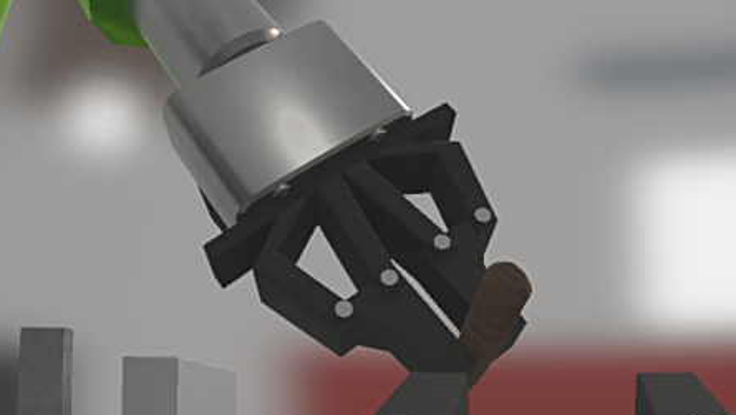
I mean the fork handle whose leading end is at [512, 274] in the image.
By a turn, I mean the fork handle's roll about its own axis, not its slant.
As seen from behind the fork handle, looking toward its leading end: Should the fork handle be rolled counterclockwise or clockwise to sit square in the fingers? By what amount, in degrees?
9° counterclockwise
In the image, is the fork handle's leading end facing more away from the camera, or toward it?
Toward
